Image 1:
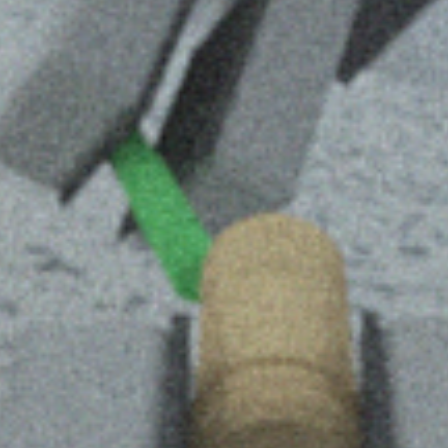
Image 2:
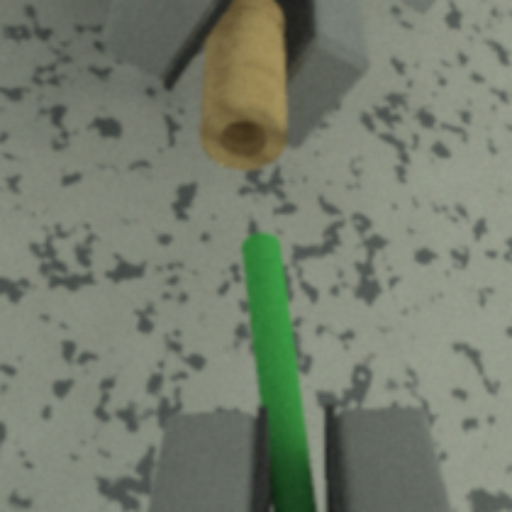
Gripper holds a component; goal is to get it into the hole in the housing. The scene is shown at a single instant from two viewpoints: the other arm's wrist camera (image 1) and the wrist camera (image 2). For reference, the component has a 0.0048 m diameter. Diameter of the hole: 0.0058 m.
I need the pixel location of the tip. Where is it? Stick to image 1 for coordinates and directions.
(200, 279)
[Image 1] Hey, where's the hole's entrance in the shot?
(274, 275)
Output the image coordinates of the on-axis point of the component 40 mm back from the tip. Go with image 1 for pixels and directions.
(127, 149)
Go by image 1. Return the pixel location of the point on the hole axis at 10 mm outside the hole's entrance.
(273, 214)
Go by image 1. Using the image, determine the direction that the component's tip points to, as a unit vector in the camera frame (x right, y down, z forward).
[0.25, 0.30, -0.92]
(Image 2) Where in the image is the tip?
(259, 240)
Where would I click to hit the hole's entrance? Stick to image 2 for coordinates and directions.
(243, 139)
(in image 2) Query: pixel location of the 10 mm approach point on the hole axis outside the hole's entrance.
(242, 194)
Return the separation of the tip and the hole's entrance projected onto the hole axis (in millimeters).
9.5 mm
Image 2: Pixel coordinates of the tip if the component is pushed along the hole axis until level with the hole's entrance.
(259, 187)
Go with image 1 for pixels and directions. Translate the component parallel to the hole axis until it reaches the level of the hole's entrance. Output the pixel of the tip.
(196, 340)
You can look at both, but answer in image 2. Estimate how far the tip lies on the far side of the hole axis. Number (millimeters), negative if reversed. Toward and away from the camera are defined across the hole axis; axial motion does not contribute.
8.0
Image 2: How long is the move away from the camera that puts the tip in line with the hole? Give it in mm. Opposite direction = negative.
-8.0
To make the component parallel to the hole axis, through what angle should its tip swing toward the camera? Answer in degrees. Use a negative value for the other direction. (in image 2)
-14
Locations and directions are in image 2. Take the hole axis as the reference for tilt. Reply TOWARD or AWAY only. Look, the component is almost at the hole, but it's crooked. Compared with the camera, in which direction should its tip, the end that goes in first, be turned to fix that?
AWAY
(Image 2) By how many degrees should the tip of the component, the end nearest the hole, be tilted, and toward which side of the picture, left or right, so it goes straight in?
7° to the right
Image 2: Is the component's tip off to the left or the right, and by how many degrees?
The left, 7°
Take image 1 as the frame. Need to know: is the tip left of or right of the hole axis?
Left
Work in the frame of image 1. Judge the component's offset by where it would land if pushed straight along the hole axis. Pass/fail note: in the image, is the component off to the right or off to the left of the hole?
Off to the left
